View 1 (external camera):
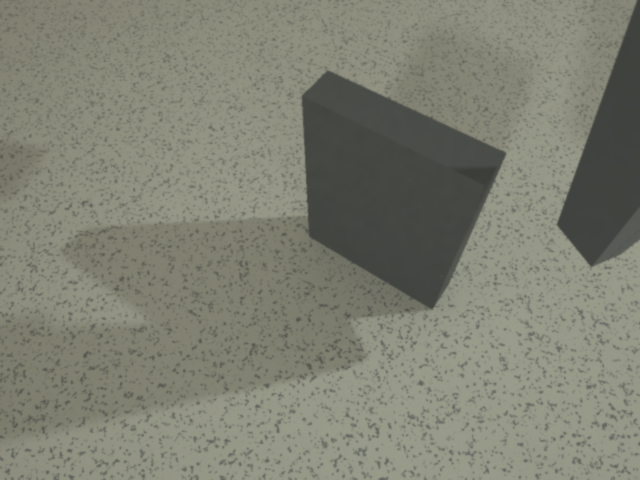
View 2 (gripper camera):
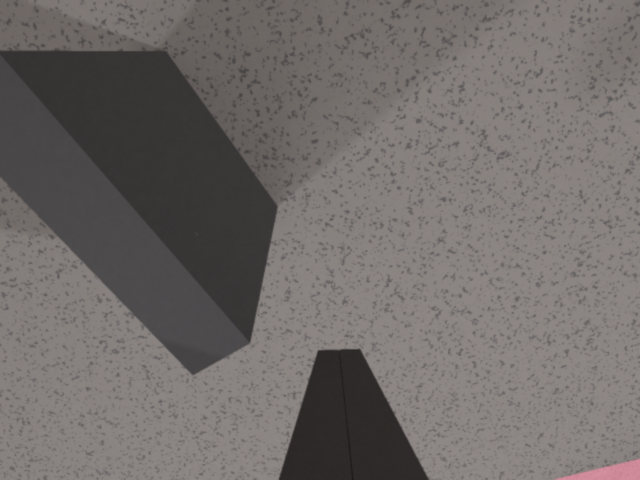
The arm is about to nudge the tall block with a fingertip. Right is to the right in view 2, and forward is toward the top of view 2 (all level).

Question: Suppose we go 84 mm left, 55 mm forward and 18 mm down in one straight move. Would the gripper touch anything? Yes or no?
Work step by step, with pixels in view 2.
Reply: Path of the gripper's tip: (338, 370) to (3, 149)
Height above the table: 60 mm to 41 mm
After 22 mm, a finger hits the tall block at (205, 364).
Answer: Yes
